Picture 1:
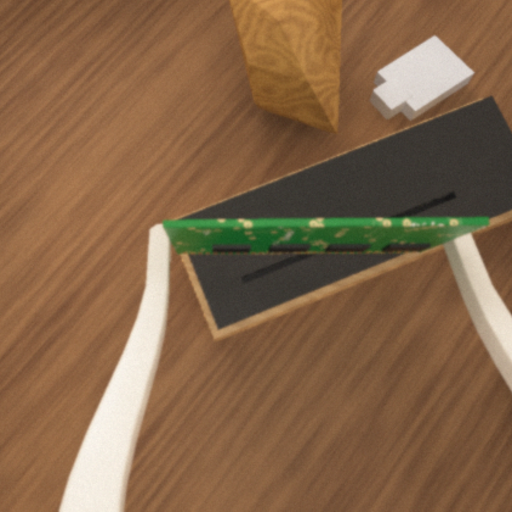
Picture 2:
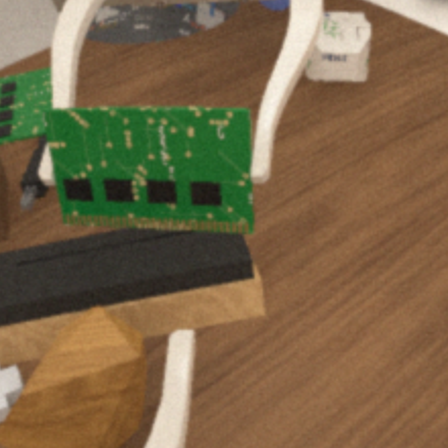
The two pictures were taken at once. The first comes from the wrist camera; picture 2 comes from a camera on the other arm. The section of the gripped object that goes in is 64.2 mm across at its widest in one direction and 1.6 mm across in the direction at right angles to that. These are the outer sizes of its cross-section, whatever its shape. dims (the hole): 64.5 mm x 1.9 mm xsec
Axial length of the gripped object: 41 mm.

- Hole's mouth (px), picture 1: (350, 236)
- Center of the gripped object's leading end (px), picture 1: (297, 250)
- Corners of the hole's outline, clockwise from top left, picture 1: (243, 275), (450, 192), (454, 198), (246, 282)
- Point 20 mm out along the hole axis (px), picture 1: (370, 222)
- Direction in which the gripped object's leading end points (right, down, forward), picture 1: [0.04, 0.19, 0.98]
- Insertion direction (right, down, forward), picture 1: [0.01, 0.20, 0.98]
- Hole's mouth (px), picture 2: (109, 246)
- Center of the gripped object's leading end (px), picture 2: (155, 227)
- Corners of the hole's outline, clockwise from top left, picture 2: (16, 263), (203, 227), (204, 230), (16, 266)
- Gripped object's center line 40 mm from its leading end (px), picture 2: (141, 111)
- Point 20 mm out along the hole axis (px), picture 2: (97, 192)
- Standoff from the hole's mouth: 0.45 cm
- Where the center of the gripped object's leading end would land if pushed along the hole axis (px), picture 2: (157, 239)
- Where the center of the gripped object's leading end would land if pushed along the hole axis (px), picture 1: (294, 253)
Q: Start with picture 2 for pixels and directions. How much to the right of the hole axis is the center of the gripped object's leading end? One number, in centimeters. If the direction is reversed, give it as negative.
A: 1.60
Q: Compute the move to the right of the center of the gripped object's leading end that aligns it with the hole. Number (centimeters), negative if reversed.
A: -1.60
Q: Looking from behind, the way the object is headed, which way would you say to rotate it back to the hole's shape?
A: Counterclockwise.
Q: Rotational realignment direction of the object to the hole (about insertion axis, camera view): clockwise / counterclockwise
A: counterclockwise
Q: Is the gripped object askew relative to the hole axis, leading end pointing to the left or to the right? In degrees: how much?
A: Left, 2.2°
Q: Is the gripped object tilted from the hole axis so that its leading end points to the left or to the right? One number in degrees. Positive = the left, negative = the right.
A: 2.2
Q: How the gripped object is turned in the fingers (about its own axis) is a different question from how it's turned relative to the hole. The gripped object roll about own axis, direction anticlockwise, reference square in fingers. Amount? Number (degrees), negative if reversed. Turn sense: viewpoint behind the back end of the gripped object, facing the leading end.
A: 0.0
